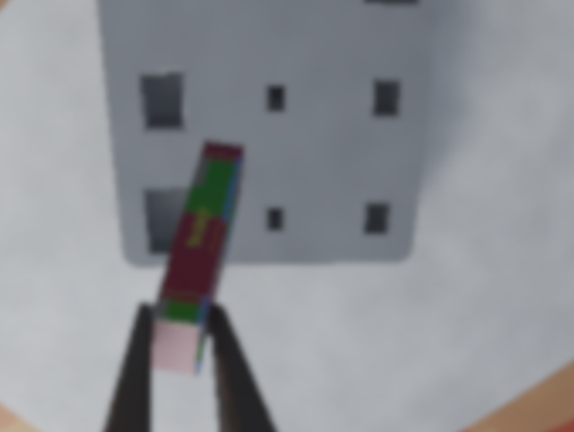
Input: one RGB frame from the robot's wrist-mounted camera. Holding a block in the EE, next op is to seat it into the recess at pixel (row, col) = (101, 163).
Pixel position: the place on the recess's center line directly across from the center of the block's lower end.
(156, 155)
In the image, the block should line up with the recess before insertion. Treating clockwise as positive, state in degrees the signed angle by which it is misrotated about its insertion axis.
+6°
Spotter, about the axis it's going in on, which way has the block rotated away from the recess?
Clockwise
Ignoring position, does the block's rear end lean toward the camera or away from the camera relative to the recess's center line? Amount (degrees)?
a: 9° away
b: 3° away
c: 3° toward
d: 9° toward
a
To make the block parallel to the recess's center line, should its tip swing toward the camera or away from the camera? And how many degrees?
away, 9°
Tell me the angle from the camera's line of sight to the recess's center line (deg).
21°
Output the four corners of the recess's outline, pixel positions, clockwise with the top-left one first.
(141, 74), (181, 72), (184, 127), (145, 128)
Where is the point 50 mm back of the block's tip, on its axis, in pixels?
(188, 298)
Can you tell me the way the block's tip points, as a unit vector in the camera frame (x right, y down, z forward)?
[0.21, -0.72, 0.66]
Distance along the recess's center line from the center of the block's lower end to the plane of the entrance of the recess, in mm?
Hard to tell at this size: roughly 27 to 52 mm. A closer look would help.
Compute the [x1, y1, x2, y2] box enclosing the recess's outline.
[141, 72, 184, 128]
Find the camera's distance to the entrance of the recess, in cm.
24.2 cm
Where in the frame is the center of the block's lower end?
(223, 167)
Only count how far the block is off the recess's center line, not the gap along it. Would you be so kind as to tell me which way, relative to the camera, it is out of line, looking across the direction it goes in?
Away from the camera
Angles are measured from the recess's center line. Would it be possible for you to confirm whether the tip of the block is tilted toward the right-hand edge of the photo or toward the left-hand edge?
It is tilted toward the right-hand edge.
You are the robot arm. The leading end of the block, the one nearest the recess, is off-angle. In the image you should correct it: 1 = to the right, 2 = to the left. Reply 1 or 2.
2
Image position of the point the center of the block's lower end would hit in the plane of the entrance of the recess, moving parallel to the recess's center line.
(220, 111)
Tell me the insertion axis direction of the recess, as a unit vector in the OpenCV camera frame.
[0.05, -0.62, 0.78]
